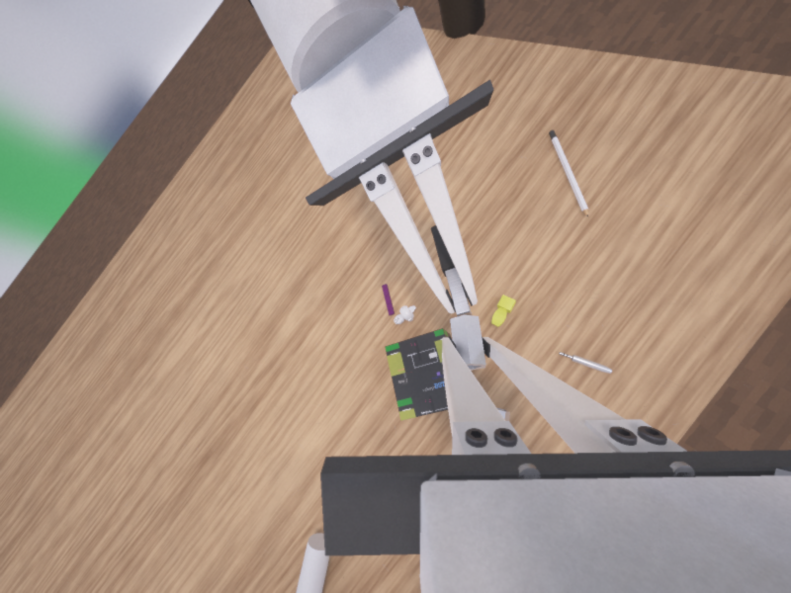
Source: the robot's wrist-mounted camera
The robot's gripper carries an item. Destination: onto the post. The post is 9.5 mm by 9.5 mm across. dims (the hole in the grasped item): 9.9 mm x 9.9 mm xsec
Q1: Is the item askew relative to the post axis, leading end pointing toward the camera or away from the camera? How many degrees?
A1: Toward, 1 deg

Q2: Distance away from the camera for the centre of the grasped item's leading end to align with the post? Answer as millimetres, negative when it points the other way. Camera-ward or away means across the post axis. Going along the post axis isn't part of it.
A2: +8.1

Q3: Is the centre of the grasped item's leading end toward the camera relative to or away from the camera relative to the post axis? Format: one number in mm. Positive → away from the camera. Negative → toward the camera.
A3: -8.1

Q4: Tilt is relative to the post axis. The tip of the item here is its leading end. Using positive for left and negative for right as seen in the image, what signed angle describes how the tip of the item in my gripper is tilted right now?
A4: -8°

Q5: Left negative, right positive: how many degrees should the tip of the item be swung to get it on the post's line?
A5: -8°

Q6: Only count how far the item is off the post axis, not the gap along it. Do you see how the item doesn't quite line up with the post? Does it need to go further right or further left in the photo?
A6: It needs to go further right.

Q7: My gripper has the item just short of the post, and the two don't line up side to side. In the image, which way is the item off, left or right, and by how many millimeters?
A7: Left, 1.1 mm
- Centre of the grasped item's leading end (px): (464, 320)
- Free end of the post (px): (464, 315)
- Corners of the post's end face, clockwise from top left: (457, 315), (469, 312), (471, 316), (460, 319)
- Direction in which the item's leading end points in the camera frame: [-0.01, -0.90, 0.44]
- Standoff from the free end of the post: 6.0 mm
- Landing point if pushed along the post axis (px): (461, 311)
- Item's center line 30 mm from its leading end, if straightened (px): (477, 365)
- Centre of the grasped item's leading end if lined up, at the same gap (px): (467, 323)
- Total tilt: 8 deg
